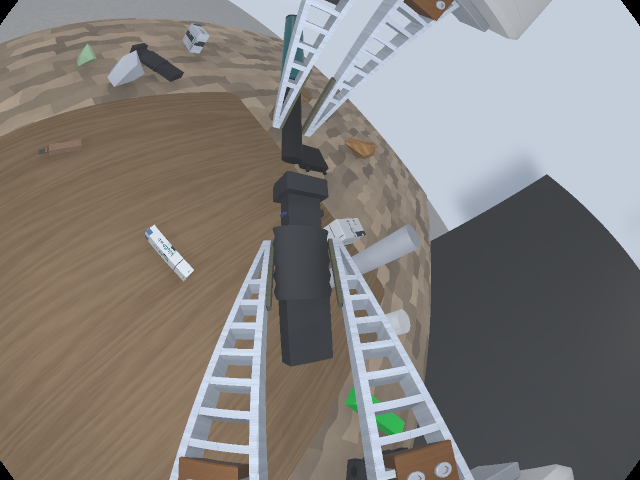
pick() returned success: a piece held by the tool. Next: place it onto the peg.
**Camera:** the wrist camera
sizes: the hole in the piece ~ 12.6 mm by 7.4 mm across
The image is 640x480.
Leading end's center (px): [299, 182]
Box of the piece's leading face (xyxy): [272, 170, 328, 192]
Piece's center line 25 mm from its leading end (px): [301, 229]
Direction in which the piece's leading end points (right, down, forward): [-0.05, -0.98, 0.21]
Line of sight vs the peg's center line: 58 degrees
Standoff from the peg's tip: 12 mm
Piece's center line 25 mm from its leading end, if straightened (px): [301, 229]
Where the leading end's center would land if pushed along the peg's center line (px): [299, 163]
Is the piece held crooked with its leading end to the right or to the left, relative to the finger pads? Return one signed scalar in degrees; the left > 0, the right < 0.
0
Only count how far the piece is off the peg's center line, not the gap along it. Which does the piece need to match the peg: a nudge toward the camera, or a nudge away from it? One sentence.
It needs a nudge toward the camera.
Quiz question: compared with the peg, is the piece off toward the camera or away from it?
Away from it
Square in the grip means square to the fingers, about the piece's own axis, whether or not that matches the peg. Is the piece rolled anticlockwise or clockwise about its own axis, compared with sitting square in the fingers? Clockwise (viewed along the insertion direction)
Clockwise
